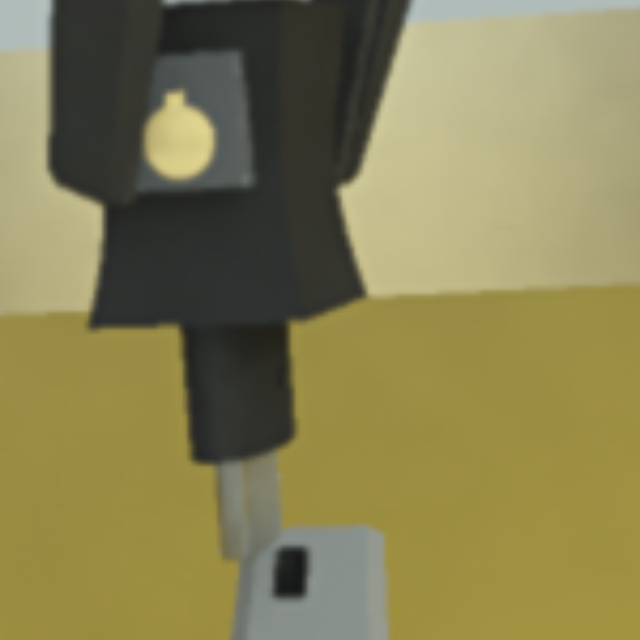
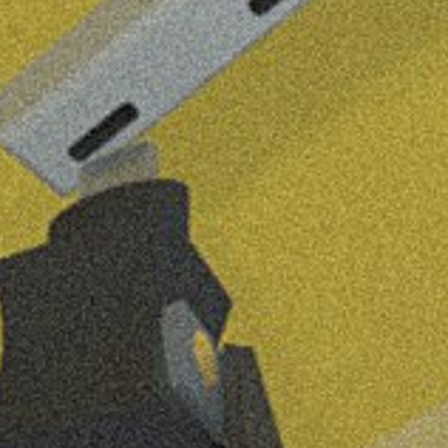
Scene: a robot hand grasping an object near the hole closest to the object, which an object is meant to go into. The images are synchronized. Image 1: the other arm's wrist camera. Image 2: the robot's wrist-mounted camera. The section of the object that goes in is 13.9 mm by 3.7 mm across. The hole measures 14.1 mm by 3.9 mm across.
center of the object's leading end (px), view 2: (120, 159)
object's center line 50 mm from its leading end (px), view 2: (106, 418)
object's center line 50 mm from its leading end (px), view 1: (218, 93)
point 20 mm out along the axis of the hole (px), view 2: (116, 203)
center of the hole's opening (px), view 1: (290, 572)

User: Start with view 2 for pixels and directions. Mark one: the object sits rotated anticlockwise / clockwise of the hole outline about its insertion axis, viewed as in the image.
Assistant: clockwise

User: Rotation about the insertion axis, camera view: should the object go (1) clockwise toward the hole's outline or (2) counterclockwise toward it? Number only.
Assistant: 2

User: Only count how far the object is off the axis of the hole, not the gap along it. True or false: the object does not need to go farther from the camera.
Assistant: True

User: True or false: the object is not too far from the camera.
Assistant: False

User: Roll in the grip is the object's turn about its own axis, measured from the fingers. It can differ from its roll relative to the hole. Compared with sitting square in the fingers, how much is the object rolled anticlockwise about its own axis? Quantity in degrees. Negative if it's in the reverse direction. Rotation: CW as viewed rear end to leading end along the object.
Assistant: 26
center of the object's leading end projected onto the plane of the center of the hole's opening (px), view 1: (254, 571)
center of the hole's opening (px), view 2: (103, 132)
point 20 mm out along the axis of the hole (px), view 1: (282, 406)

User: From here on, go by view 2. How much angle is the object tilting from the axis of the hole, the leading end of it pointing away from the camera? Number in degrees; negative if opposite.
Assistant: -8

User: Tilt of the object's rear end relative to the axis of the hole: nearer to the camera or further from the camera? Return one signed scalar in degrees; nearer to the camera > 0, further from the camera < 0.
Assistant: -8
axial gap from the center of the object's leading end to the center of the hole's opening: 3 mm
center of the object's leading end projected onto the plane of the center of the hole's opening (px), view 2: (118, 149)
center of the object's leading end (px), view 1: (252, 547)

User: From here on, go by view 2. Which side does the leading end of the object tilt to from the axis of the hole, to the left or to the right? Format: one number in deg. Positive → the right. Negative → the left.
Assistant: 10

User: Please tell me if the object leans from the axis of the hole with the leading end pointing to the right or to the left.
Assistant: right

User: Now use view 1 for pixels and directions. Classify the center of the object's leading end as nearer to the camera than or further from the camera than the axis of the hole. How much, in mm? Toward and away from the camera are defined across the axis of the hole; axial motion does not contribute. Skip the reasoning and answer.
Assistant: further, 1 mm

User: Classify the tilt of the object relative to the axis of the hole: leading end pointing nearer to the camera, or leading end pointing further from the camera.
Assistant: nearer
